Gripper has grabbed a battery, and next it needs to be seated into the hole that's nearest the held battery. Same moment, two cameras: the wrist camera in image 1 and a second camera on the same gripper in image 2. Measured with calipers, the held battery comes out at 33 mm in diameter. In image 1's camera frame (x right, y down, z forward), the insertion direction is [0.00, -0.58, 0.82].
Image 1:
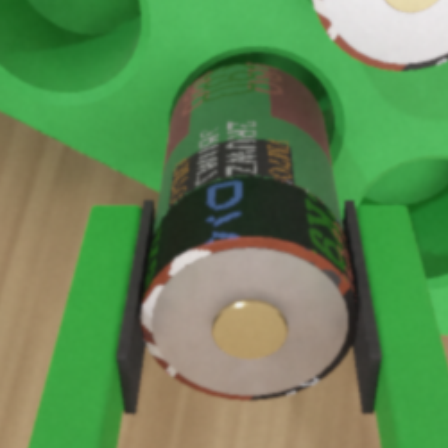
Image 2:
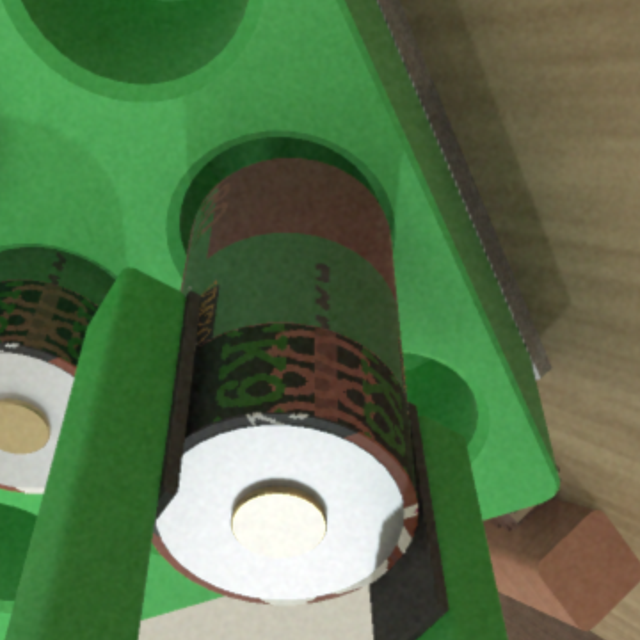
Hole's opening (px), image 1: (256, 130)
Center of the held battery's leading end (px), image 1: (247, 135)
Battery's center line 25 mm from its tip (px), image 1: (248, 199)
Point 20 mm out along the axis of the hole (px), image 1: (257, 177)
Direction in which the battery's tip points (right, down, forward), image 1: [-0.01, -0.59, 0.81]
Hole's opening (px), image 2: (280, 237)
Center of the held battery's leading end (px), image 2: (290, 249)
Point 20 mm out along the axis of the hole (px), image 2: (276, 308)
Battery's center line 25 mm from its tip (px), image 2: (286, 339)
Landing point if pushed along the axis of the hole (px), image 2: (291, 242)
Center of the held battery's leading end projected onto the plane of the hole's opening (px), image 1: (247, 131)
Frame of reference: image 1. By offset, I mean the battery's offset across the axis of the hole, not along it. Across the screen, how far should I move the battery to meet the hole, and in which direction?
2.0 mm to the right
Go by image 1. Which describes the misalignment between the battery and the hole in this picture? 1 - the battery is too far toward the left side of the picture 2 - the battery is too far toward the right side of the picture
1
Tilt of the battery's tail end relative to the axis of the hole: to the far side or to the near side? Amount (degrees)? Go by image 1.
1° to the far side
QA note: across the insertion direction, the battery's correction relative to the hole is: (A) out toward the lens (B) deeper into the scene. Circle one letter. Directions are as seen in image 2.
A
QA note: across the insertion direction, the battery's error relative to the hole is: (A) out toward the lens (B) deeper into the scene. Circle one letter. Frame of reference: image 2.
B
